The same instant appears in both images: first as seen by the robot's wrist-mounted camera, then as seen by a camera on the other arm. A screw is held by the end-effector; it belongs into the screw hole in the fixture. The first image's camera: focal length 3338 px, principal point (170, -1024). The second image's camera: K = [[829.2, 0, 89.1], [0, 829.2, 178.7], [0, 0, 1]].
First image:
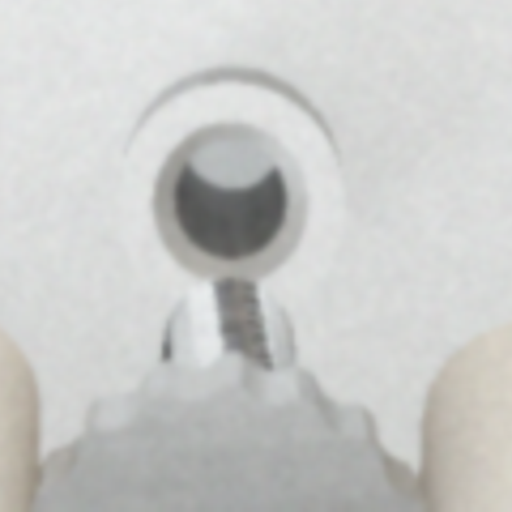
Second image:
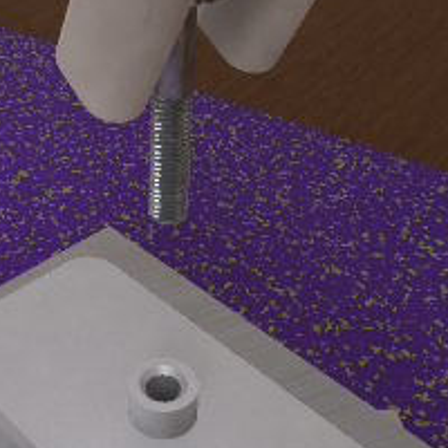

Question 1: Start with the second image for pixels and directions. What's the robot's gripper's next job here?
It's lined up and straight, so slide it straight in.
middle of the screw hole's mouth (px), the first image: (230, 203)
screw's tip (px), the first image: (228, 343)
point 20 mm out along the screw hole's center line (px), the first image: (228, 270)
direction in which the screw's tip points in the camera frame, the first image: [0.02, 0.19, 0.98]
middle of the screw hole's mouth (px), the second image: (163, 383)
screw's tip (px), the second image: (168, 214)
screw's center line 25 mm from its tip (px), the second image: (173, 68)
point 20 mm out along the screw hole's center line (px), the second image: (165, 301)
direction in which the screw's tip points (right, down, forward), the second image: [0.03, 0.82, 0.57]
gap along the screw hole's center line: 38.0 mm
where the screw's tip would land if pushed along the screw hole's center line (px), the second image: (163, 383)
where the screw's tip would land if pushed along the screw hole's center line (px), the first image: (232, 201)
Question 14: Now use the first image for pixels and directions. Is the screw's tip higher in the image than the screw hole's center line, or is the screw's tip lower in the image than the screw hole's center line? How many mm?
higher, 0.1 mm
